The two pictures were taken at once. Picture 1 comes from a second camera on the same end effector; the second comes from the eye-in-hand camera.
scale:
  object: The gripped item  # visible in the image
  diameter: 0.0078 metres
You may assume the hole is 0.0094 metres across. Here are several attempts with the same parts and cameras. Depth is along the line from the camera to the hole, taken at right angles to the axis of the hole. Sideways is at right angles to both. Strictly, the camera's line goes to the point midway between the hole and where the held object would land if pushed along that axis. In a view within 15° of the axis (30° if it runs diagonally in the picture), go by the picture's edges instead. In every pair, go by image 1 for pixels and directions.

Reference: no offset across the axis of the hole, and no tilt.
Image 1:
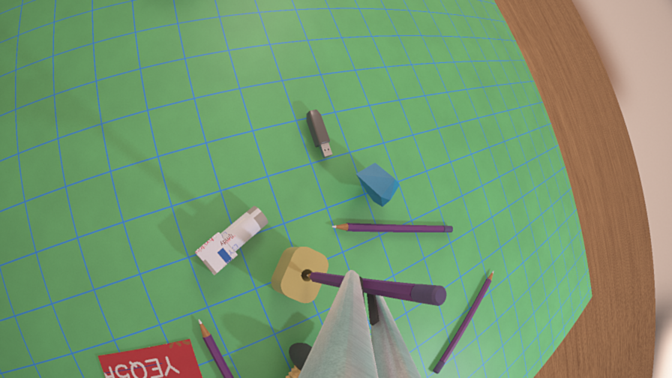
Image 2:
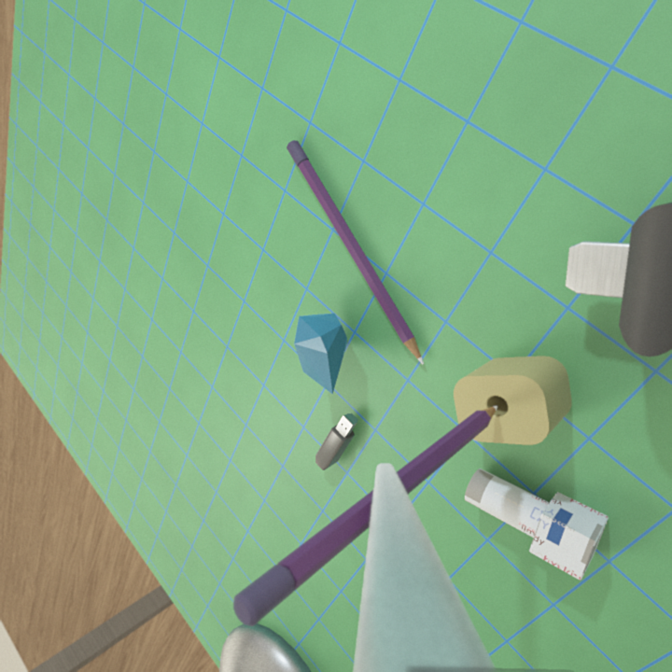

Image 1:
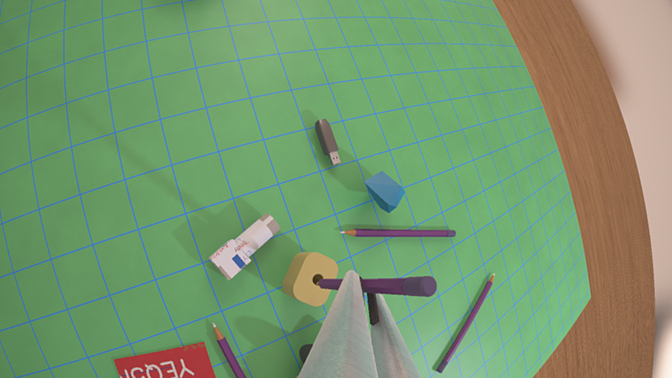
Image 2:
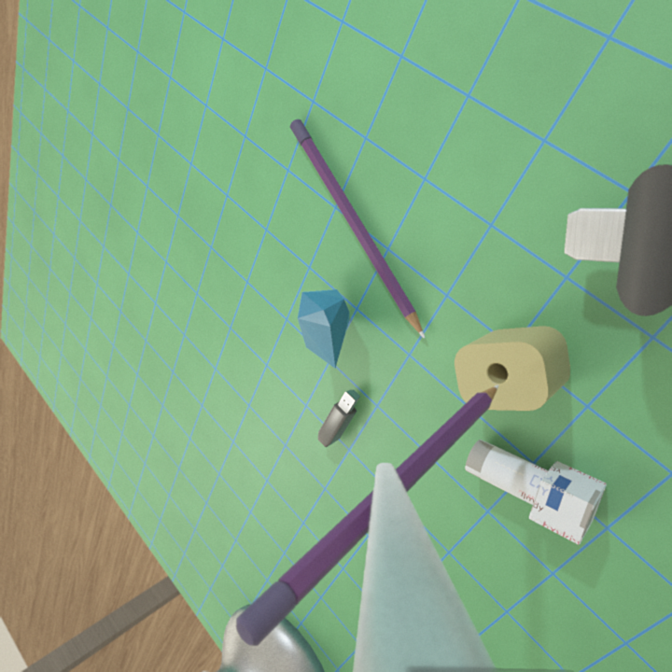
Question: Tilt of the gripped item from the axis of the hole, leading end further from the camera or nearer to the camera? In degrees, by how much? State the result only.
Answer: further, 5.8°

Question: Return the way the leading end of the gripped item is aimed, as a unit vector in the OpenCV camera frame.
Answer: [-0.33, 0.25, 0.91]

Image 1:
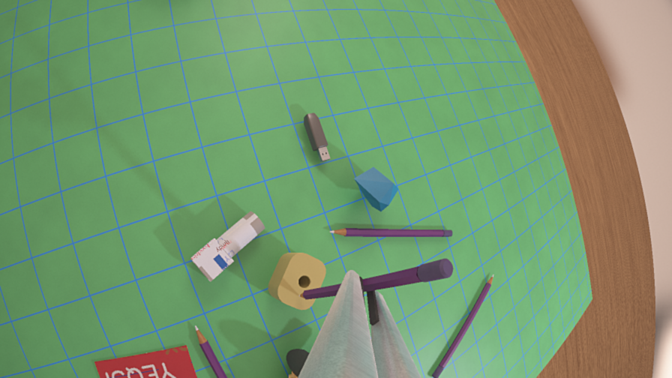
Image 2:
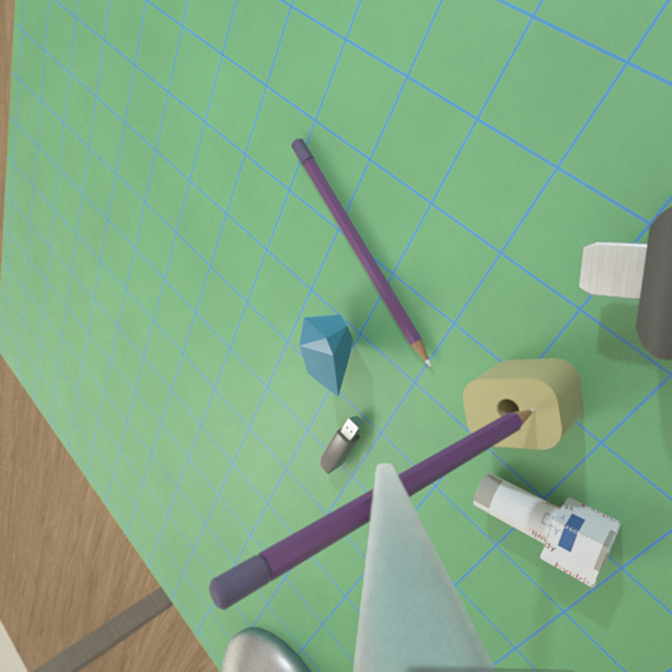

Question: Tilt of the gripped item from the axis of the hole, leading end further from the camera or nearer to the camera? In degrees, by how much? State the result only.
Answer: nearer, 1.3°

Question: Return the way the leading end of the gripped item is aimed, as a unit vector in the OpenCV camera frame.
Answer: [-0.48, 0.34, 0.81]

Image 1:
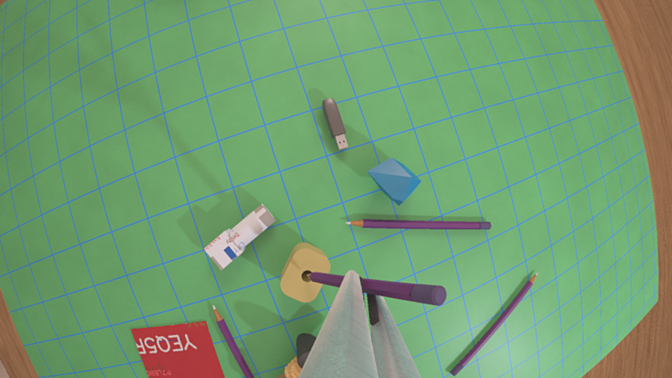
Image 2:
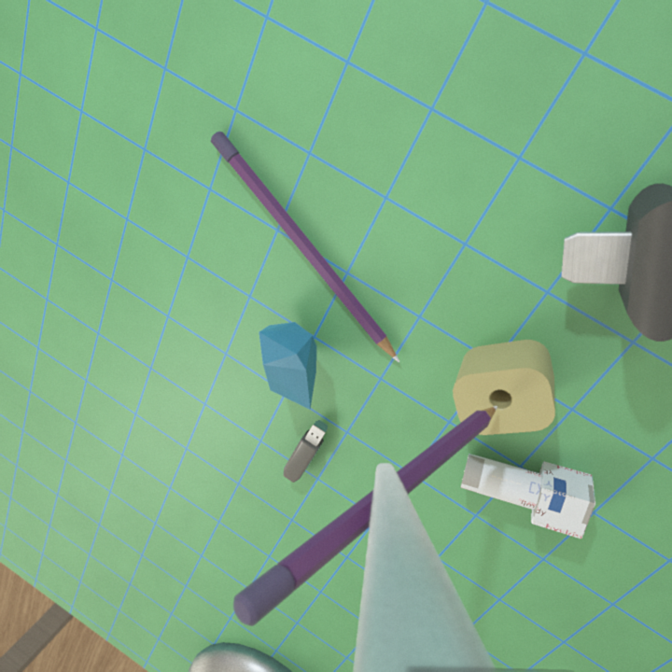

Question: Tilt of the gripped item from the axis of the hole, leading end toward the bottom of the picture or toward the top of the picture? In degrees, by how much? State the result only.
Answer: down, 9.4°

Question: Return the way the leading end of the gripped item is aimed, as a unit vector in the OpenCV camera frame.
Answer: [-0.42, 0.18, 0.89]
